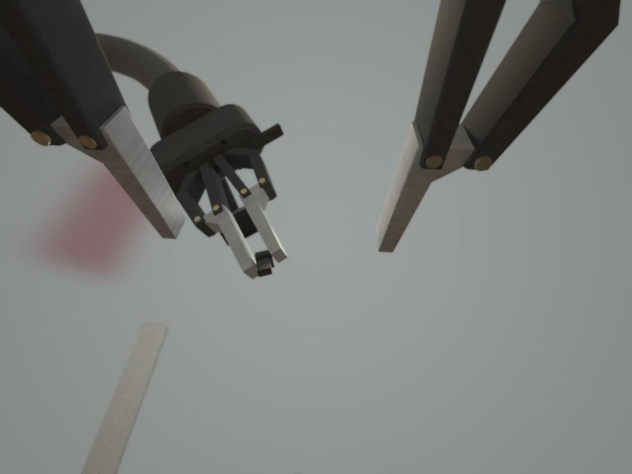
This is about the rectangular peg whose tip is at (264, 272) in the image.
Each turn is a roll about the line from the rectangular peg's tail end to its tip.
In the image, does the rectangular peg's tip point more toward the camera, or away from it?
Toward

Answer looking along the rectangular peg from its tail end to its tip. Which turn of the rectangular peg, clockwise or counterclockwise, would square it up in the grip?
Clockwise
